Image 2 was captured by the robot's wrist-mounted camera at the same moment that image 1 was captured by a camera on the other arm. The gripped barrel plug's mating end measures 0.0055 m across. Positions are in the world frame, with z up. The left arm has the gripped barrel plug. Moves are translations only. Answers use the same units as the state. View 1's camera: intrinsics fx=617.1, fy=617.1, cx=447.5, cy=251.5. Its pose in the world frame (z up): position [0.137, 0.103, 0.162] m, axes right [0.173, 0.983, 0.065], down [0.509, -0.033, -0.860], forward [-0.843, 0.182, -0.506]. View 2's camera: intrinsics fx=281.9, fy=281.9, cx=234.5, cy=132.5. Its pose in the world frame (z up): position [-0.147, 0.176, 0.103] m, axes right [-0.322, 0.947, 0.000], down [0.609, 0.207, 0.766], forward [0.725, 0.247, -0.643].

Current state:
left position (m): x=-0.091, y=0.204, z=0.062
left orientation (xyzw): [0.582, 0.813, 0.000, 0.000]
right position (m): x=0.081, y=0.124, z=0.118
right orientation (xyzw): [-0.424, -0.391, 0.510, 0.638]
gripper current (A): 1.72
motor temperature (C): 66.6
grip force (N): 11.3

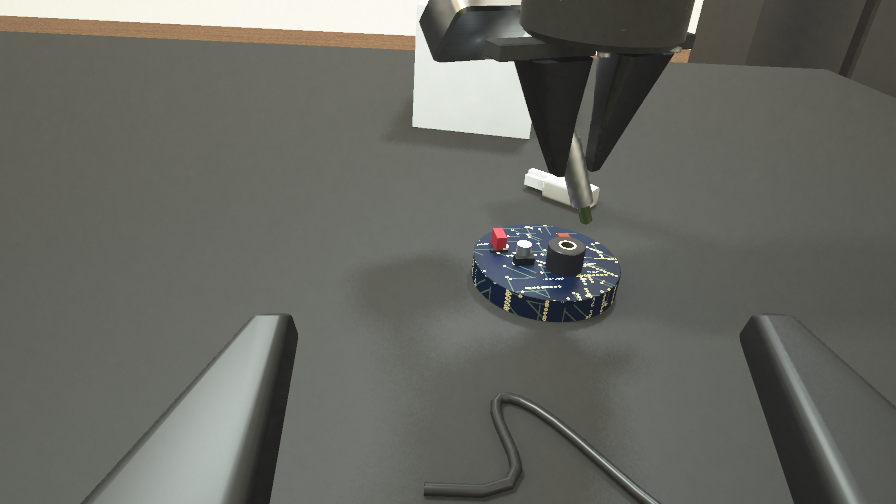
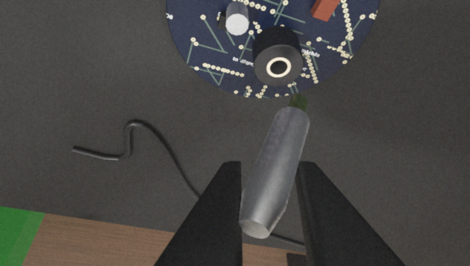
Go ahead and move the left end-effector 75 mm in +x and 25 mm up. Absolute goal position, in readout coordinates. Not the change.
x=-0.016, y=0.204, z=0.087
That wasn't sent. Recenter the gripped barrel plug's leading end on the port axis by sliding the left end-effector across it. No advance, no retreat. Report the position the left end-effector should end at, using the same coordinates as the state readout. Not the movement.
x=-0.092, y=0.197, z=0.062
